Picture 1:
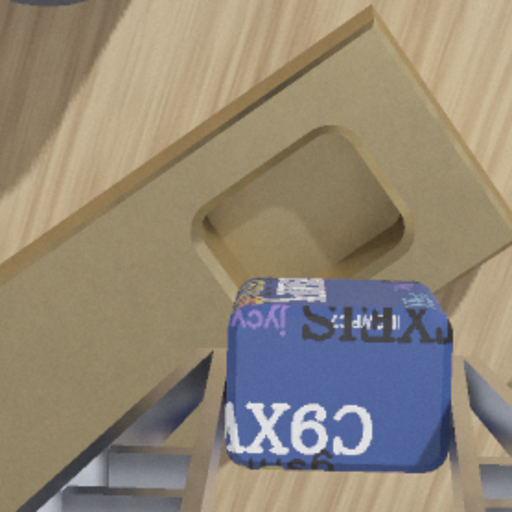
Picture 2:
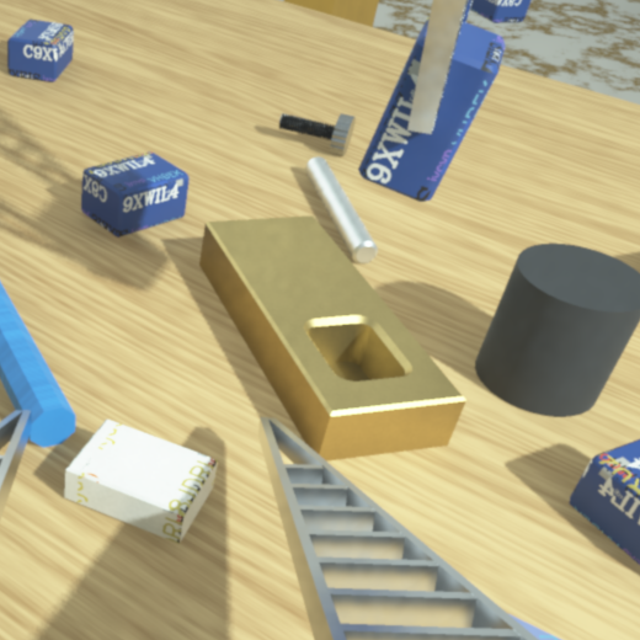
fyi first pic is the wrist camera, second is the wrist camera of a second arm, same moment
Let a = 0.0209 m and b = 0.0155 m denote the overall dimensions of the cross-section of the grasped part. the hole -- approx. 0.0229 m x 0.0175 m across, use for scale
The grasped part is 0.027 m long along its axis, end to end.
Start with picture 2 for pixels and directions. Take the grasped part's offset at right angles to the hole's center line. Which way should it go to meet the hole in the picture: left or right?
Right
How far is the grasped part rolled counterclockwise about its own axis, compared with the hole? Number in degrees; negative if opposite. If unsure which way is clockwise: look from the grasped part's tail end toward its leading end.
-36.2
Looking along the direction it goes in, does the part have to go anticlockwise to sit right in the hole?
Yes
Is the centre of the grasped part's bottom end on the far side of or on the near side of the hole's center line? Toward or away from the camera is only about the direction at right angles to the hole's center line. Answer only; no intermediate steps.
Near side
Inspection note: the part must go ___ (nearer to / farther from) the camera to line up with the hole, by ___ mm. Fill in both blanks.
Farther from, 3.7 mm
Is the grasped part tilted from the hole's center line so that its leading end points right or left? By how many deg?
9.5 degrees left
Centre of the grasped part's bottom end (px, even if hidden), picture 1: [333, 351]
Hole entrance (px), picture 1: [302, 231]
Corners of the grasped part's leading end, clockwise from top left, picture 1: [245, 284], [425, 289], [421, 416], [242, 412]
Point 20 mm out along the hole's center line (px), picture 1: [301, 271]
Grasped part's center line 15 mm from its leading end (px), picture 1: [336, 371]
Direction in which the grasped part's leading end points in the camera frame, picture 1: [0.00, -0.17, 0.99]
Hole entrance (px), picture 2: [356, 346]
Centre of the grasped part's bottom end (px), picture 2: [399, 171]
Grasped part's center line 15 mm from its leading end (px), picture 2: [433, 102]
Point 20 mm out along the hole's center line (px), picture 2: [378, 274]
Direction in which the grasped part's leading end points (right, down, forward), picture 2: [-0.22, 0.68, 0.70]
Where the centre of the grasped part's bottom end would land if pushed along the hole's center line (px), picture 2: [346, 353]
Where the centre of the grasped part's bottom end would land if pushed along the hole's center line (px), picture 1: [332, 245]
